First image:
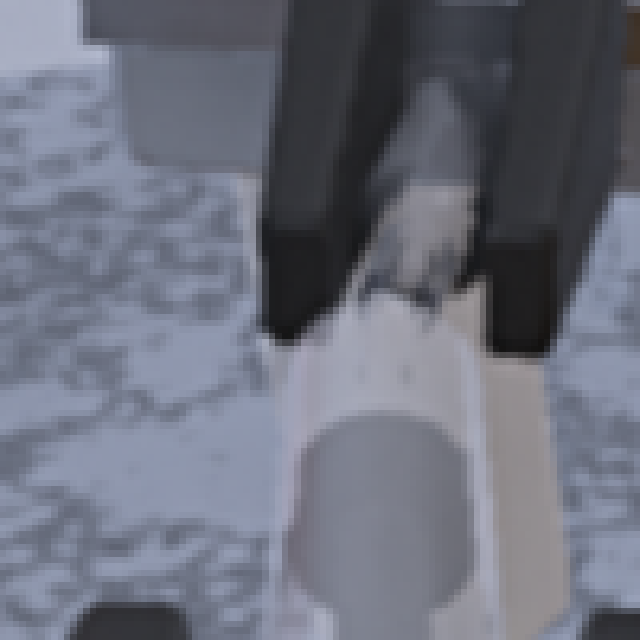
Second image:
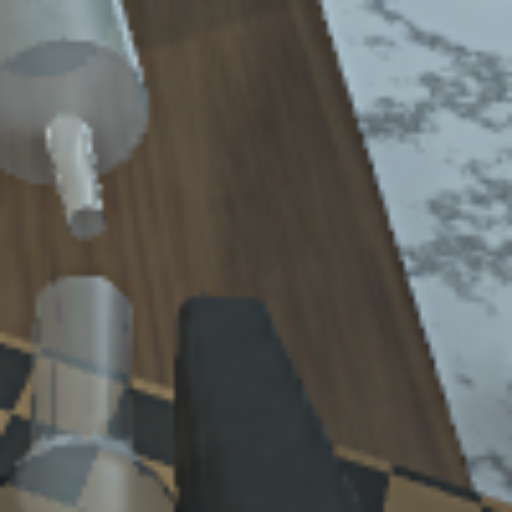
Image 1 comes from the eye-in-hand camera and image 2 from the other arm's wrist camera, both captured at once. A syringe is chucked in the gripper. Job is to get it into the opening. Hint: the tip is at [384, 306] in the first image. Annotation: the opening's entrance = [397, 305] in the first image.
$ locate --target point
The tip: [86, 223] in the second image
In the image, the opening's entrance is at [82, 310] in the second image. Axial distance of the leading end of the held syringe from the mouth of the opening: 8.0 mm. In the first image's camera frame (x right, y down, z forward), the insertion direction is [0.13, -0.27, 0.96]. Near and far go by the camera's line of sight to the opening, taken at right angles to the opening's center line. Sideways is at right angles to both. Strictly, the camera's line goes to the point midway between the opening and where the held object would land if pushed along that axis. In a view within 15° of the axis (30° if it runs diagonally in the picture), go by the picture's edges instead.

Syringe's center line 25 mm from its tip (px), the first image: [383, 432]
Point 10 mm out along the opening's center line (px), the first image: [383, 340]
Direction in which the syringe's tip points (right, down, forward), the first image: [0.00, -0.35, 0.93]
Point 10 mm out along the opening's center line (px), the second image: [82, 230]
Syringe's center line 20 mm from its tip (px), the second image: [60, 98]
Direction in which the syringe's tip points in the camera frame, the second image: [0.13, 0.48, -0.87]
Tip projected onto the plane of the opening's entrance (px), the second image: [86, 287]
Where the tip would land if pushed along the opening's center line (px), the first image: [395, 279]

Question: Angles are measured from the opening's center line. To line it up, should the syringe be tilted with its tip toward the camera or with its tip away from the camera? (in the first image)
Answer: Tilt it 2° with its tip away from the camera.

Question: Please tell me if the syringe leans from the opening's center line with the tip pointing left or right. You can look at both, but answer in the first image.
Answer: Left

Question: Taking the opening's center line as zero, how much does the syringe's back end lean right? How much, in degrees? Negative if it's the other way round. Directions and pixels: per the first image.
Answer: 8

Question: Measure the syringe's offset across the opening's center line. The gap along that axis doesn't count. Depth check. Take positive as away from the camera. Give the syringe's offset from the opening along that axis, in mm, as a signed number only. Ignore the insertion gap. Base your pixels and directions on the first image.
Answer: -2

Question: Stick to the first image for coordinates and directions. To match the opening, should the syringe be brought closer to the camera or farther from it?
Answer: Farther

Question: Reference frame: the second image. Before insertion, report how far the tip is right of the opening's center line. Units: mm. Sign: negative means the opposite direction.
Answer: 0

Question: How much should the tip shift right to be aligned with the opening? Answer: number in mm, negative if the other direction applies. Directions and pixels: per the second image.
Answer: 0

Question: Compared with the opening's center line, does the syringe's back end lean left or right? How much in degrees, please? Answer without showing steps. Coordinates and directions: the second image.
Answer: 7° left
